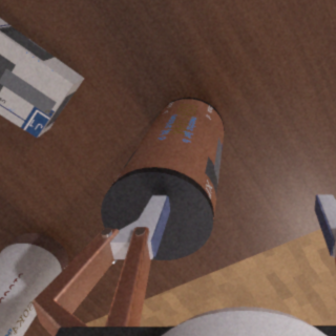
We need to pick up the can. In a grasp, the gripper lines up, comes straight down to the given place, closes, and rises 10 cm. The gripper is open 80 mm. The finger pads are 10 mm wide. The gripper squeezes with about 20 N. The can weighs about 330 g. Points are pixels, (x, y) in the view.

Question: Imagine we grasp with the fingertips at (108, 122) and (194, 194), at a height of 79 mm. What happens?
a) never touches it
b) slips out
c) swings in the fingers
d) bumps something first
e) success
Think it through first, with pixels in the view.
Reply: Way in: a finger hits the can at (190, 235).
Answer: d
